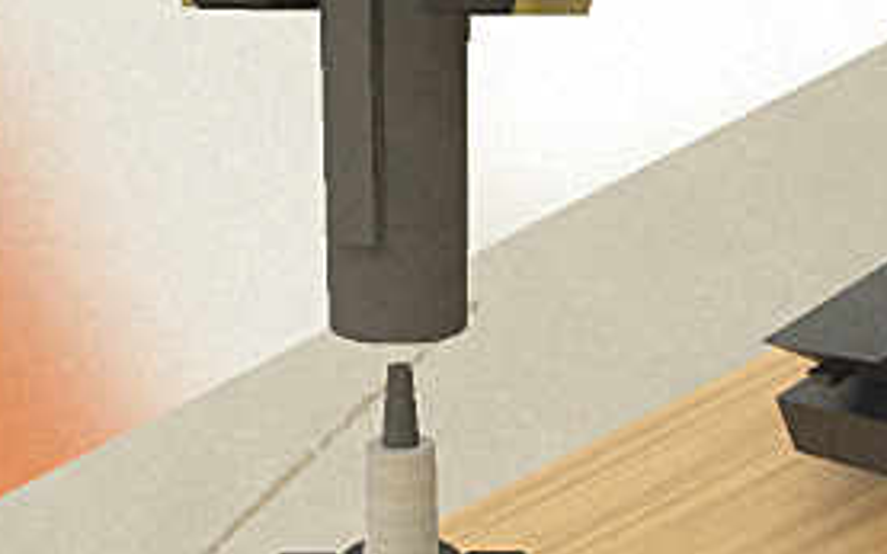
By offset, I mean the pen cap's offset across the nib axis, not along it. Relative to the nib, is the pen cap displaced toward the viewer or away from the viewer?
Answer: Toward the viewer
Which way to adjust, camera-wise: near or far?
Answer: Far.
